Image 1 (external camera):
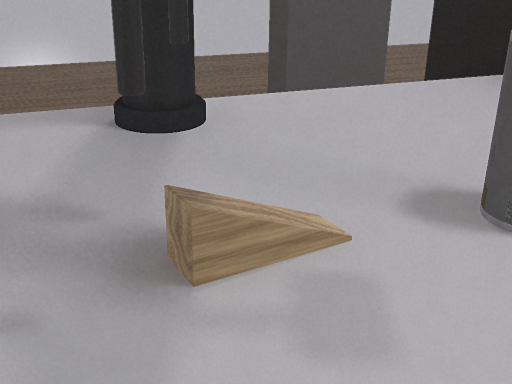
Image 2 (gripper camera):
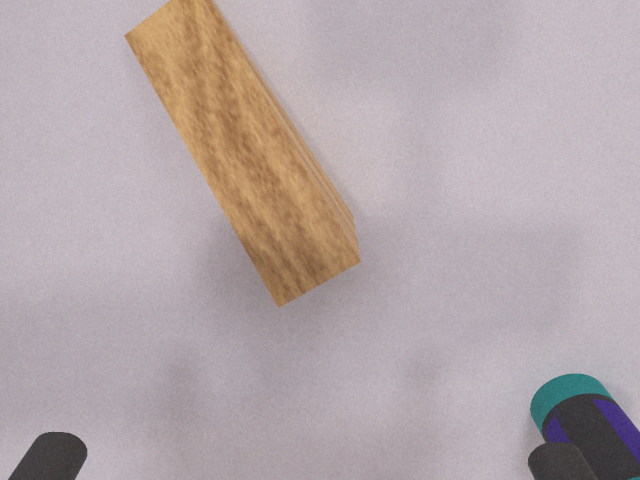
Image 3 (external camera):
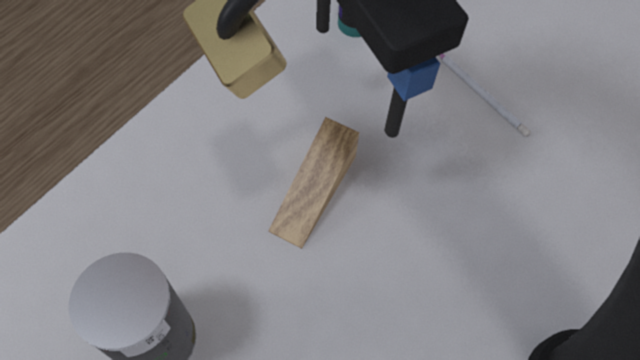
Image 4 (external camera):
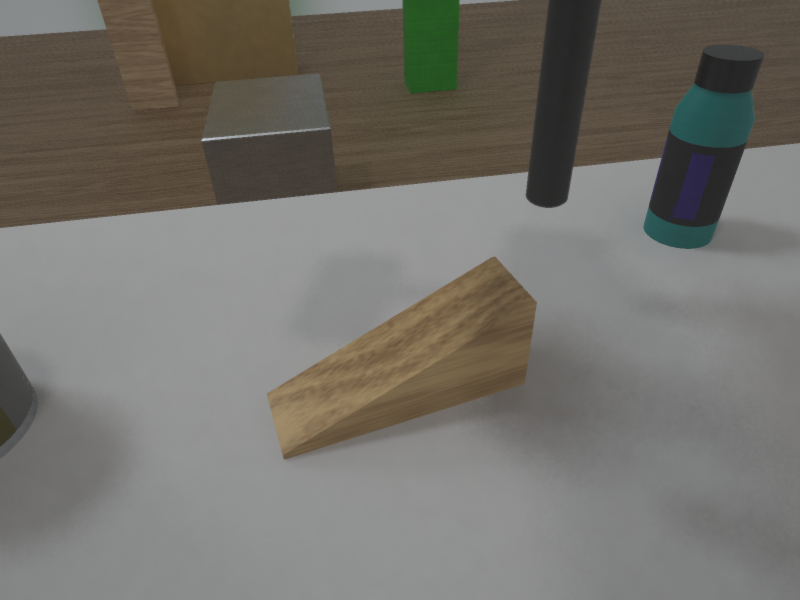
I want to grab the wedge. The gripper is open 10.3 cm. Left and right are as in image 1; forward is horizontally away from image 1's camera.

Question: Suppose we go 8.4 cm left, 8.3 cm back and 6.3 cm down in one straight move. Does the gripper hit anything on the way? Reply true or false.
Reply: true
